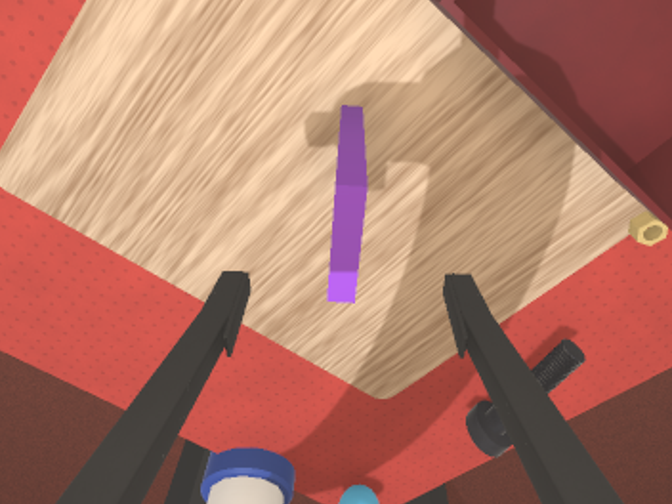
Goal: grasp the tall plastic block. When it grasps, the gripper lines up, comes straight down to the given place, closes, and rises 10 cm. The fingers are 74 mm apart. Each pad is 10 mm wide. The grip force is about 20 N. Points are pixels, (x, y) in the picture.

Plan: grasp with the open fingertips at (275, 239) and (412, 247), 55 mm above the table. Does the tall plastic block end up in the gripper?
Yes.
